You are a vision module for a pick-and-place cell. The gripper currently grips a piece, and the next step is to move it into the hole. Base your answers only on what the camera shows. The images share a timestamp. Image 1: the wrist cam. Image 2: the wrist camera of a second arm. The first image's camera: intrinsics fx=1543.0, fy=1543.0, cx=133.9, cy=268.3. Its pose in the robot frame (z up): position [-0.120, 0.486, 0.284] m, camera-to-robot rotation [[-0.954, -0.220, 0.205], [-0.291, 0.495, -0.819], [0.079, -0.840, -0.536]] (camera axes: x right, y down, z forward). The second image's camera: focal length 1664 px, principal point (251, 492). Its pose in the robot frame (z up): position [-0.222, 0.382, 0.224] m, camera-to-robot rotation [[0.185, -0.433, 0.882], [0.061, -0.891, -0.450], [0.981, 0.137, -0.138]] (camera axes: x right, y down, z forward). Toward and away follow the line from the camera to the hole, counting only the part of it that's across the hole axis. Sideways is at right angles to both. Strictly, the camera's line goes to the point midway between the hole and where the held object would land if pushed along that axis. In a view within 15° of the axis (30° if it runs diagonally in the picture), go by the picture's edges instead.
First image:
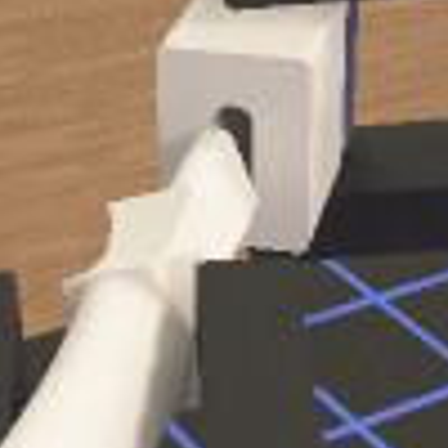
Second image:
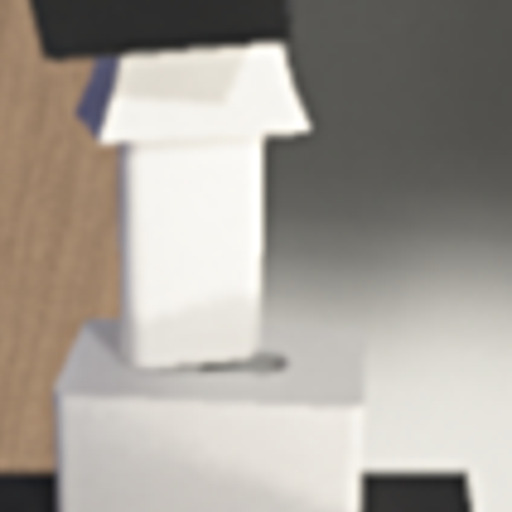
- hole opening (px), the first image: (233, 152)
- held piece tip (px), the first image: (228, 170)
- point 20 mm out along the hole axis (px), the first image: (188, 240)
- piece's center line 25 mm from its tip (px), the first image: (168, 284)
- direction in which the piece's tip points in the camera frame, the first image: [0.30, -0.53, 0.79]
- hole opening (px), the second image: (216, 360)
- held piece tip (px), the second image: (189, 355)
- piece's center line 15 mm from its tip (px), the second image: (190, 185)
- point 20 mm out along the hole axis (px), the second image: (219, 130)
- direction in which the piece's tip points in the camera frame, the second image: [-0.02, 0.90, 0.44]
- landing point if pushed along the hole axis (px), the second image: (189, 357)
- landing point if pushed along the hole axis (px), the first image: (228, 169)
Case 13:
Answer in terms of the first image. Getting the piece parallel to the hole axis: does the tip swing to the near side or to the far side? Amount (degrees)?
0 degrees
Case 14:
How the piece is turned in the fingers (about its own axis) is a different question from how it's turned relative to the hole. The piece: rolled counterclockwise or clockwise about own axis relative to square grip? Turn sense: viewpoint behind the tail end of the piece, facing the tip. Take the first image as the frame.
counterclockwise
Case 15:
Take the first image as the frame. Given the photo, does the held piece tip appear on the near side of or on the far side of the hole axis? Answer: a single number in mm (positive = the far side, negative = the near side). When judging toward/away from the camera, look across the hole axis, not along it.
+2.4
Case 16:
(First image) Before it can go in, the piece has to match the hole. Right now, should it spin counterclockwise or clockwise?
clockwise
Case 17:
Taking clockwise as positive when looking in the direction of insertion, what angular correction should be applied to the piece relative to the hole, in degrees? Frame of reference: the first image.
21°
